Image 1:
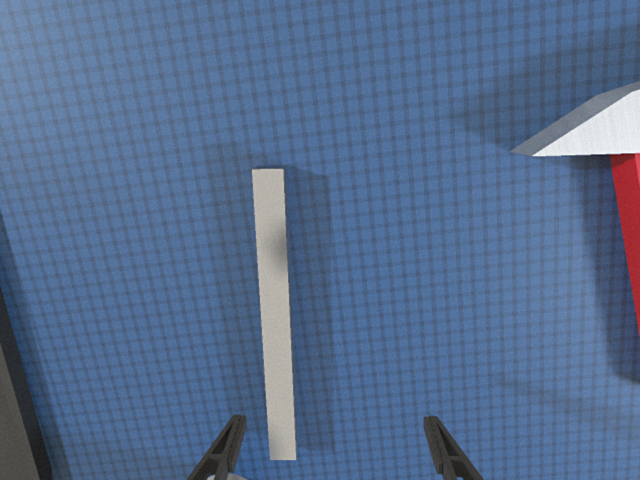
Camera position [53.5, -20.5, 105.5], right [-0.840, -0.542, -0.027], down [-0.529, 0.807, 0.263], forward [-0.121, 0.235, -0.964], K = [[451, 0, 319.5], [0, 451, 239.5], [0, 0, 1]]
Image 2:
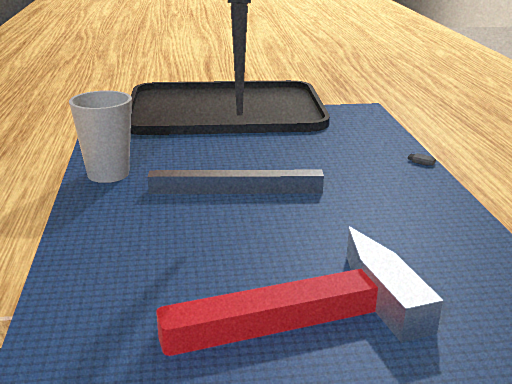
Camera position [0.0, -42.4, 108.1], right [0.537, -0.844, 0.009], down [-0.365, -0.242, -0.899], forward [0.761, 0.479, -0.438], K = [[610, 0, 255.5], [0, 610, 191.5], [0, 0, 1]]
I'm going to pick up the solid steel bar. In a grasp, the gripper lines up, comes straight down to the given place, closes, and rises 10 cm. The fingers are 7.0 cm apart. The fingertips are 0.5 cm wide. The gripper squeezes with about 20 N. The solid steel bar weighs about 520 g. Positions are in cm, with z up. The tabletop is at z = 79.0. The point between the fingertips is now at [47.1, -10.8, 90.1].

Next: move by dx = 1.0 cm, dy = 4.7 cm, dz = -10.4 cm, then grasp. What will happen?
It's held firmly, and lifts cleanly.

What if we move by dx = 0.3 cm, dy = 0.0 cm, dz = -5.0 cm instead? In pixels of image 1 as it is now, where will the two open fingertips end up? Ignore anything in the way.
[259, 353] and [398, 353]

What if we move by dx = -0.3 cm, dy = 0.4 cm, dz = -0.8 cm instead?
[250, 418] and [419, 419]
